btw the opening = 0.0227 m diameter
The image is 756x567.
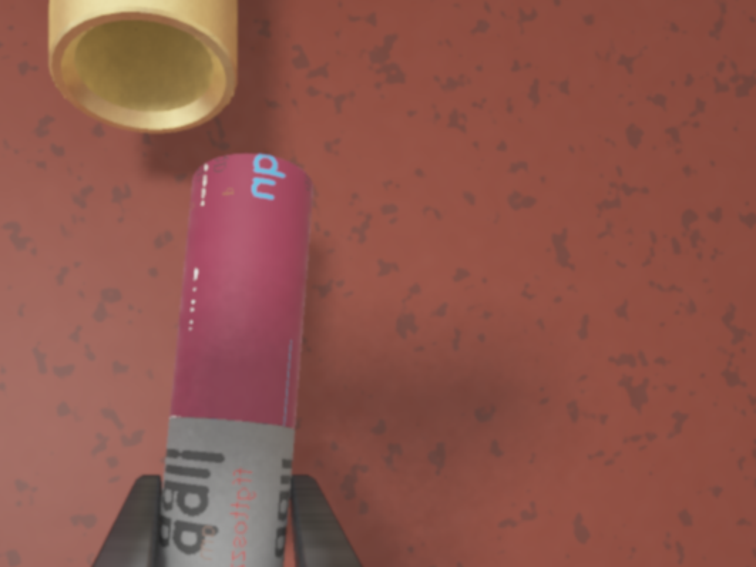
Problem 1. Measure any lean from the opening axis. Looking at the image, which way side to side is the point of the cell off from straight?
Right

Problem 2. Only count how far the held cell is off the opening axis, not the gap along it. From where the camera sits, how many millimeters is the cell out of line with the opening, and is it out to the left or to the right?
18.2 mm, to the right

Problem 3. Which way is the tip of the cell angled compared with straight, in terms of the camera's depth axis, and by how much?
Away from the camera, 2°

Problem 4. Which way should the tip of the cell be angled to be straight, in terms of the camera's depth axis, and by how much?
Toward the camera, 2°

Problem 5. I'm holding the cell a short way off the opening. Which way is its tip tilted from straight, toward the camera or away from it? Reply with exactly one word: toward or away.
away

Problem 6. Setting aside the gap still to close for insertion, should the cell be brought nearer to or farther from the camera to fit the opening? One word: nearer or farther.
nearer

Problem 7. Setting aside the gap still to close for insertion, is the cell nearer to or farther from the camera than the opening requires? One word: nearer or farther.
farther
